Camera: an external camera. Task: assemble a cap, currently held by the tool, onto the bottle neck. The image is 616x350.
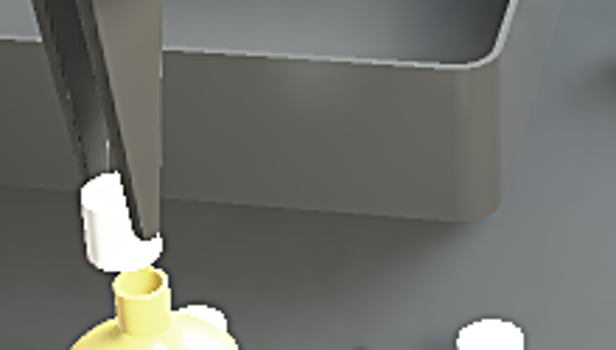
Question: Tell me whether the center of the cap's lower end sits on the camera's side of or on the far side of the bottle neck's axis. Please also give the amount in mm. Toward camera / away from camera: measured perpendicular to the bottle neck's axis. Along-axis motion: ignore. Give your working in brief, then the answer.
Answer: Leading end at [124, 251], bottle neck at [140, 282]
Gap along the axis ≈ 11.5 mm
Pushed straight on, it lands at [128, 288]
Its miss has a component of 4.3 px towards the camera
Scale that way ≈ 2.32 px/mm
Offset = 4.3 / 2.32 = 1.9 mm
Answer: Camera's side, 1.9 mm
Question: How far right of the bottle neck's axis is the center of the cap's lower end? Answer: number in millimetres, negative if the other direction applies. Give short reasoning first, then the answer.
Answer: Leading end at [124, 251], bottle neck at [140, 282]
Gap along the axis ≈ 11.5 mm
Pushed straight on, it lands at [128, 288]
Its miss has a component of 12.0 px left
Scale that way ≈ 3.93 px/mm
Offset = 12.0 / 3.93 = 3.1 mm
Answer: -3.1
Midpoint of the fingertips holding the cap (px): [121, 215]
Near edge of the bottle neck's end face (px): [142, 298]
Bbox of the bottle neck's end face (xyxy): [113, 266, 167, 299]
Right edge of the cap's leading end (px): [161, 247]
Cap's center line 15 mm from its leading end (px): [119, 201]
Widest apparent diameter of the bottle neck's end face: 55 px
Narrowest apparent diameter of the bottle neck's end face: 32 px
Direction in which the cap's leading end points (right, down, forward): [0.06, 0.73, 0.68]
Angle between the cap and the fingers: 2°
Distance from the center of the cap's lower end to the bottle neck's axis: 3.6 mm
